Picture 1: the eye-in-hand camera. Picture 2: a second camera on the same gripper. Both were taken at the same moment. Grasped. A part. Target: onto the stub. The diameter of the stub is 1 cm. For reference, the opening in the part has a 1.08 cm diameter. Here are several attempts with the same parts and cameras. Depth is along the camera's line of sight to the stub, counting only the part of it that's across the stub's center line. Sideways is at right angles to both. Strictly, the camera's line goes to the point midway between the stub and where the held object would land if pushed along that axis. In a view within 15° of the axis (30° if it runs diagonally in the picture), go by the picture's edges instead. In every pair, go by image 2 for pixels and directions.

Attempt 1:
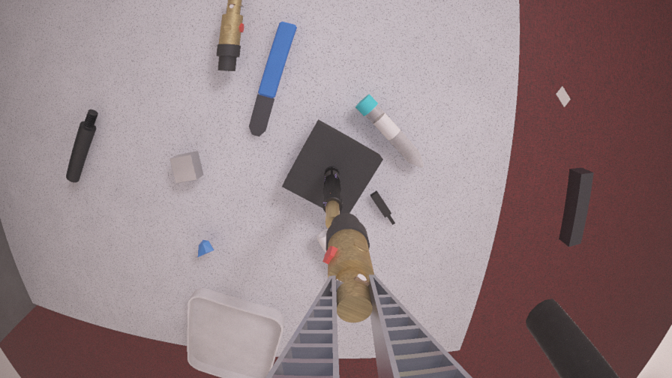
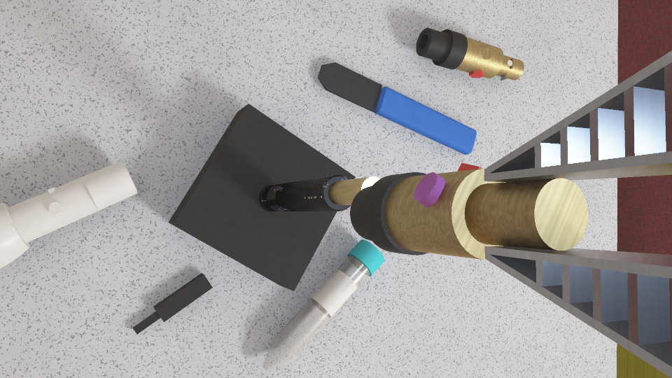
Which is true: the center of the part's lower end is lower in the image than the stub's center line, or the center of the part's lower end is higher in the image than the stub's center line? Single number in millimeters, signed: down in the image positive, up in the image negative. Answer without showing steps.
+8.2
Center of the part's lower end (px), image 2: (374, 213)
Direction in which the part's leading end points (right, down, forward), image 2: [-0.40, 0.04, 0.91]

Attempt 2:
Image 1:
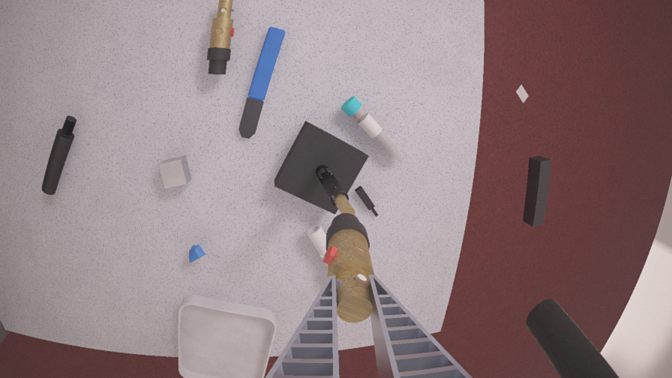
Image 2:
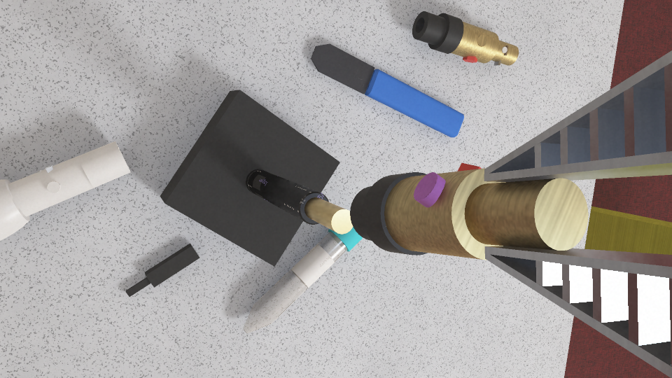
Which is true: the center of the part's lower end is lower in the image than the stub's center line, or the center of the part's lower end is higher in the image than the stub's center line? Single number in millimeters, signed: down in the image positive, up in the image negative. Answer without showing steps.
-7.5
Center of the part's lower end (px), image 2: (374, 213)
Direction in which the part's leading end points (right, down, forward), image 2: [-0.40, 0.04, 0.91]

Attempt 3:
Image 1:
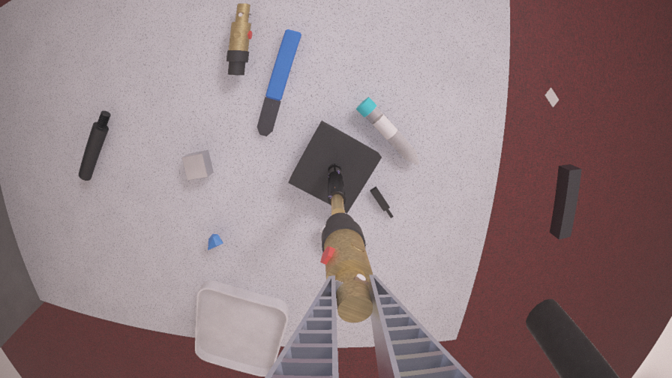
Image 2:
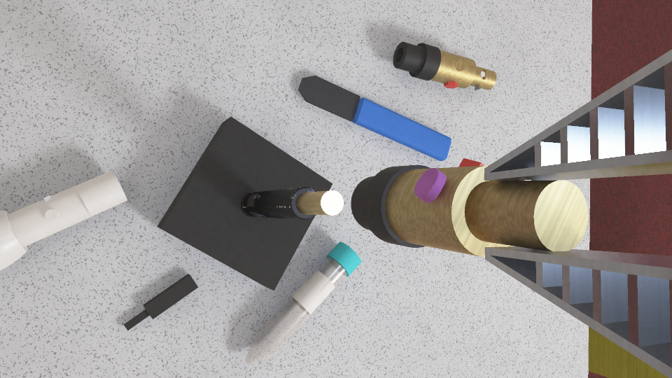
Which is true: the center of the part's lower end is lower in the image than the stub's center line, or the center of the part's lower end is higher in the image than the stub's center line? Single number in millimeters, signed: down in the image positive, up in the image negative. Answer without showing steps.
+0.5
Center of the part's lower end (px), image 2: (375, 203)
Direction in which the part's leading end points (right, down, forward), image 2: [-0.40, -0.01, 0.92]

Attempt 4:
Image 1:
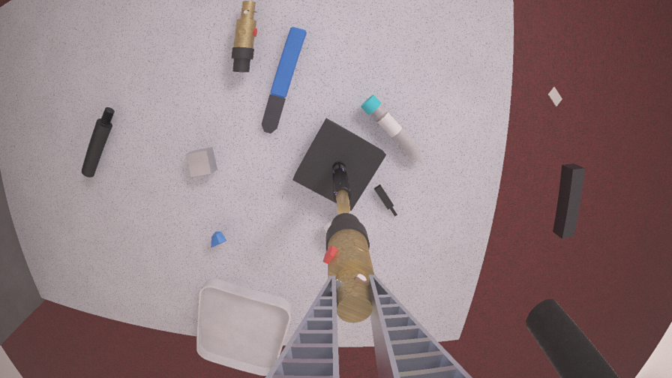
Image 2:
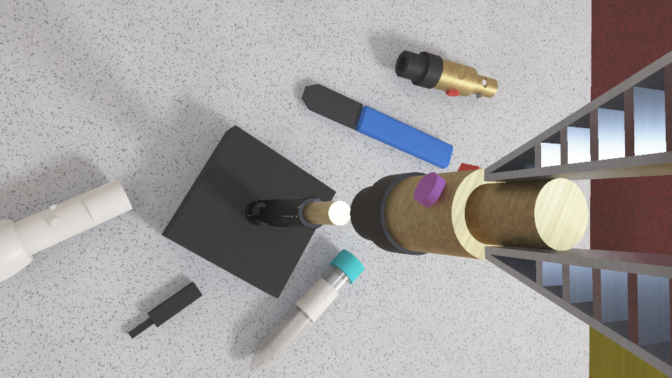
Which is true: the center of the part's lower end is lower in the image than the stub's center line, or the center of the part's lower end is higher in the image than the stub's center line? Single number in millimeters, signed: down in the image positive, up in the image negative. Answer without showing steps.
0.0
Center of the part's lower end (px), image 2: (374, 213)
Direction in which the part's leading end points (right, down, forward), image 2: [-0.40, 0.04, 0.91]

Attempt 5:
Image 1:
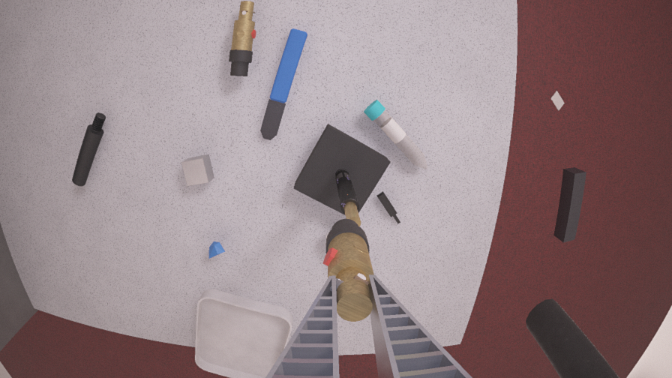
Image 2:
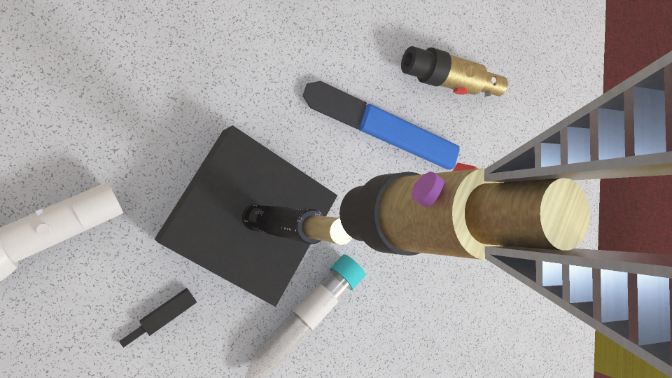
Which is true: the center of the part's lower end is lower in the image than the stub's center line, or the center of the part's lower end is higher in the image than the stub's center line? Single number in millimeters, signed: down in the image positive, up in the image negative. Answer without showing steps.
-7.4
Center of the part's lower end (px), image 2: (363, 213)
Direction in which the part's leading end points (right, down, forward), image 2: [-0.46, 0.04, 0.89]

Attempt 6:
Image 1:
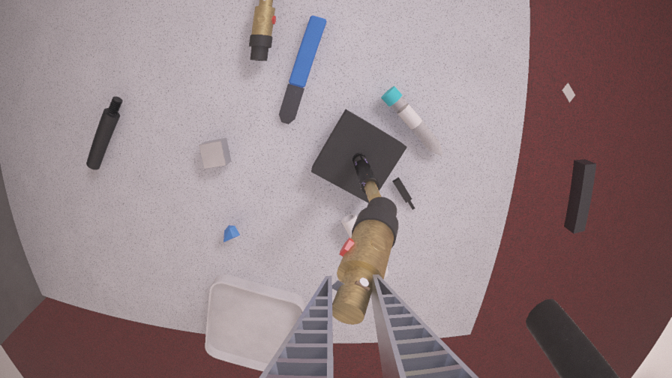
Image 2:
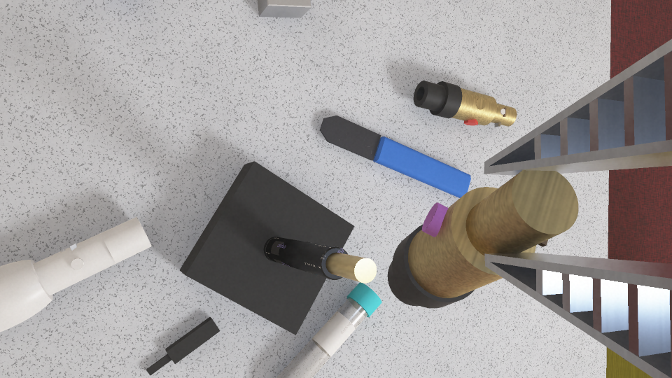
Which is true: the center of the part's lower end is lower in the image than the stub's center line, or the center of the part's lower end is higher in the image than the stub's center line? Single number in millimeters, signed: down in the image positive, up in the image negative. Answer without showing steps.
-1.2
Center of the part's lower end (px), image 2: (413, 278)
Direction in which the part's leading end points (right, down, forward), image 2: [-0.20, 0.35, 0.91]
